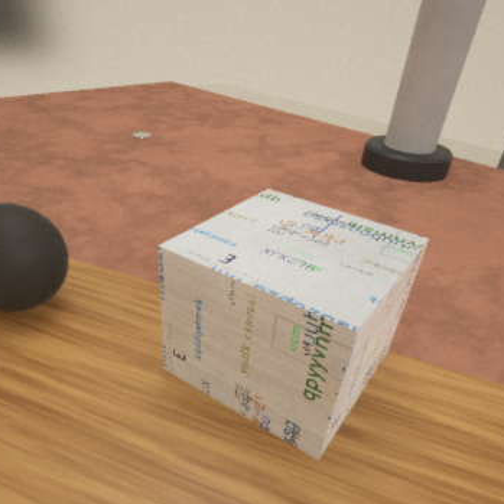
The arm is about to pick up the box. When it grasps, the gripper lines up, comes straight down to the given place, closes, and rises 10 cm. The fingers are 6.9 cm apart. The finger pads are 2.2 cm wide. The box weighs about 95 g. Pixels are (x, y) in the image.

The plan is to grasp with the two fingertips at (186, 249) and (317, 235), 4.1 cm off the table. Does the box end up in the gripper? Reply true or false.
false
